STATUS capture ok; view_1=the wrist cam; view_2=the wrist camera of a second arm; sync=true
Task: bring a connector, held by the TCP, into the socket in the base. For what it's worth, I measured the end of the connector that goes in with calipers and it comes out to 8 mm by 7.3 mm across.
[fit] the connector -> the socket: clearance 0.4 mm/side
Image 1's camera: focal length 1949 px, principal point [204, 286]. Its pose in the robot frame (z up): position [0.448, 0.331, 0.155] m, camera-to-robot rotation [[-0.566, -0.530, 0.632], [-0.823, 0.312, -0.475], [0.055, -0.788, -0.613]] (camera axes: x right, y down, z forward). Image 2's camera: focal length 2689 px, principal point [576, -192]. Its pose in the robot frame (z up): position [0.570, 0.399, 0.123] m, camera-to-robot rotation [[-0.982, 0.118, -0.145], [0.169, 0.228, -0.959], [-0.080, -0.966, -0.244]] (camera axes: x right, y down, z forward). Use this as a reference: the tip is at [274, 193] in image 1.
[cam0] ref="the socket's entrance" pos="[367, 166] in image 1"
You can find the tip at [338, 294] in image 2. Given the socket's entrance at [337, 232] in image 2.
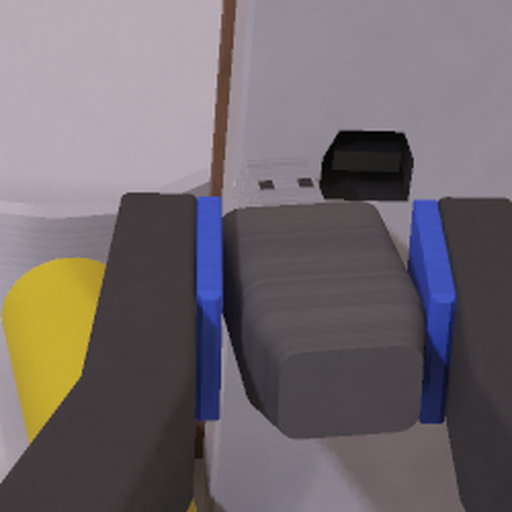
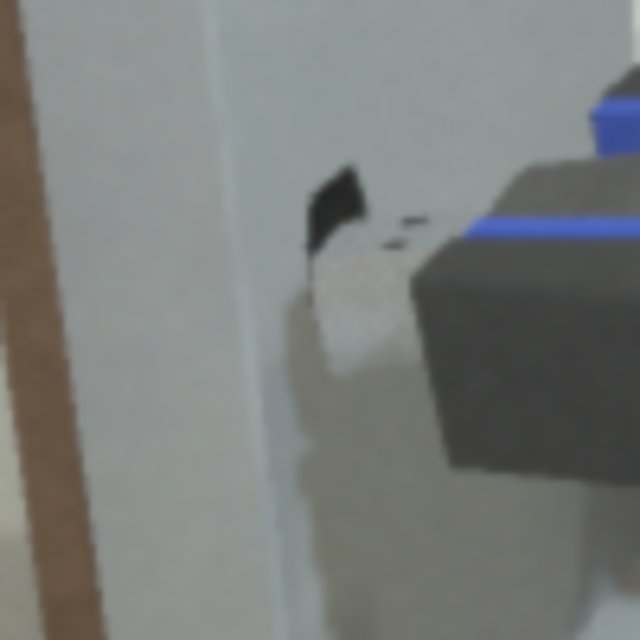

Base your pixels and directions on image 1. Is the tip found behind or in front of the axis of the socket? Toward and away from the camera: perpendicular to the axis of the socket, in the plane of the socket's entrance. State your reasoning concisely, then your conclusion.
Image 1: tip at [274, 193], socket at [367, 166]
Image 2: tip at [338, 294], socket at [337, 232]
Let g be the gap along the axis, d the offset away from image 1's camera, and s the offset to the right in image 1
s ≈ -8.9 mm
In image 1 it looks 1.0 mm out along the axis: 0.57 g + 0.82 d + 0.03 s = 1.0
In image 2 it looks 0.5 mm out along the axis: 0.88 g + 0.28 d + 0.38 s = 0.5
Solving: g = 5.0 mm, d = -2.0 mm
So: in front

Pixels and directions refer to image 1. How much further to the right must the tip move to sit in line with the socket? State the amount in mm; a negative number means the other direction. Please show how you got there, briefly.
Tip at [274, 193], socket at [367, 166]
Gap along the axis ≈ 5.0 mm
Pushed straight in, it lands at [271, 162]
Its miss has a component of 94.5 px to the left
Scale that way ≈ 10.59 px/mm
Offset = 94.5 / 10.59 = 8.9 mm
So: +8.9

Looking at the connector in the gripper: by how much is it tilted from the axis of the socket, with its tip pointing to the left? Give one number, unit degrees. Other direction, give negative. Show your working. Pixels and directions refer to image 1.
Tip at [274, 193]
30 mm back along its center line: [337, 358]
If it were straight, that would be at [294, 408]
The difference has a component of 49.2 px to the right
At about 12.56 px/mm, that's 49.2 / 12.56 = 3.9 mm
Its tail end leans asin(3.9 / 30) = 7° that way, so its tip points to the left
So: +7

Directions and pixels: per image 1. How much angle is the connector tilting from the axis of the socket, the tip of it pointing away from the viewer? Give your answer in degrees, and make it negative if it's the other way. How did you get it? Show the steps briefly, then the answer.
If it were straight, the connector would be seen about 35° from end-on
It's seen about 28° from end-on
Its tail end leans 35 - 28 = 7° toward the viewer, so its tip points away from the viewer
So: +7

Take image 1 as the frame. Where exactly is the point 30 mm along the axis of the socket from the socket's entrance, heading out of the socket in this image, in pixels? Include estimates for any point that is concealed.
[400, 371]

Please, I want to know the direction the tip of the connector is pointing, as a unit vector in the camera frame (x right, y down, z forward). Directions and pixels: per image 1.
[-0.13, -0.48, 0.87]

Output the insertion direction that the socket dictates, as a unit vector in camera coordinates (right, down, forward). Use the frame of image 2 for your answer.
[-0.92, -0.03, 0.40]

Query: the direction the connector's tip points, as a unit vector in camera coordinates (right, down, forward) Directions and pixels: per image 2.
[-0.93, 0.16, 0.34]

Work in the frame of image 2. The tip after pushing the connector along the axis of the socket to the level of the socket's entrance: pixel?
[271, 286]

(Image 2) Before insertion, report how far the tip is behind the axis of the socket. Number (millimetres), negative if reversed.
-8.2
